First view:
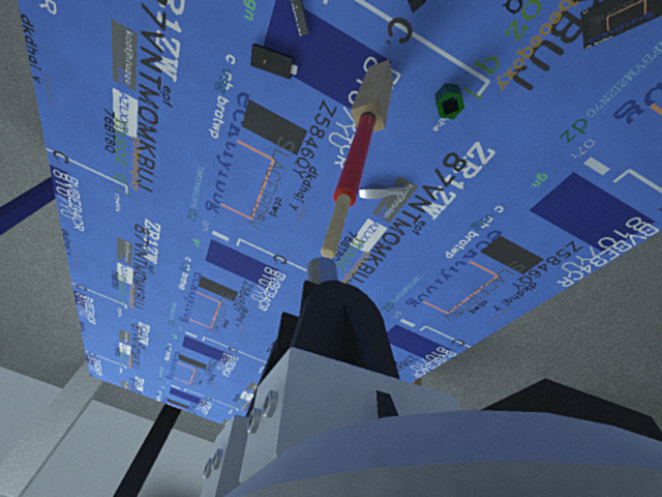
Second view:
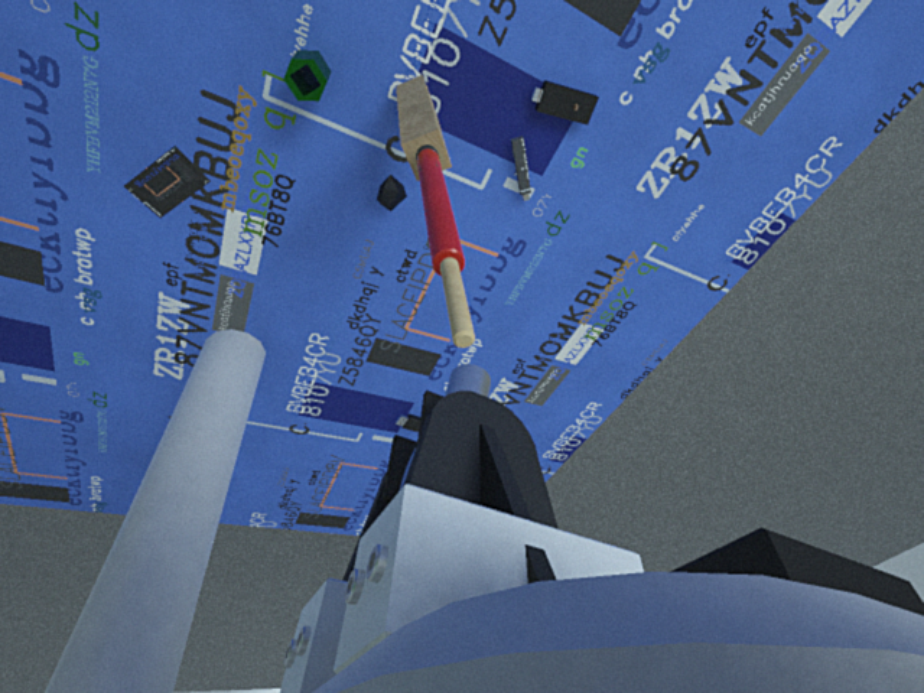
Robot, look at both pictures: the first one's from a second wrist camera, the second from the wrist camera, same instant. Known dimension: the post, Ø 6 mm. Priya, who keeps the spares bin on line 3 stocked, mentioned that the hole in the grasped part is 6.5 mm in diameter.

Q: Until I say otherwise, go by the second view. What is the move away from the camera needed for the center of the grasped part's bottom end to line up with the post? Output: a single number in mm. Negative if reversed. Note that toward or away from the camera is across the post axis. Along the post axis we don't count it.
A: -4

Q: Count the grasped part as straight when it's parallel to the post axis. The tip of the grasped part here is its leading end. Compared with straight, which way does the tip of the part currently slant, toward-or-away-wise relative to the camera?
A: Away from the camera

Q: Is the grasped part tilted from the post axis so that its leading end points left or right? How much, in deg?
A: Right, 16°

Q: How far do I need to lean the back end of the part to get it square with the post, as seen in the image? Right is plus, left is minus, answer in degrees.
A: 16°
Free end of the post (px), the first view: (328, 254)
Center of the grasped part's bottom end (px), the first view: (321, 266)
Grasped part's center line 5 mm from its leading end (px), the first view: (322, 277)
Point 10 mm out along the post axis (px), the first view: (322, 272)
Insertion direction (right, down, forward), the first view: [0.19, -0.65, 0.73]
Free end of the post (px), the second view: (464, 341)
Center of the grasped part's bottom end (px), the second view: (470, 379)
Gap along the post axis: 11 mm
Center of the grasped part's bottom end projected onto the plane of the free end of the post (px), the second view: (465, 351)
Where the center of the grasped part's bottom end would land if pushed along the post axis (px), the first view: (327, 246)

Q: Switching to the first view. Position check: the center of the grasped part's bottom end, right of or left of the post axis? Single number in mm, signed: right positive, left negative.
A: -1
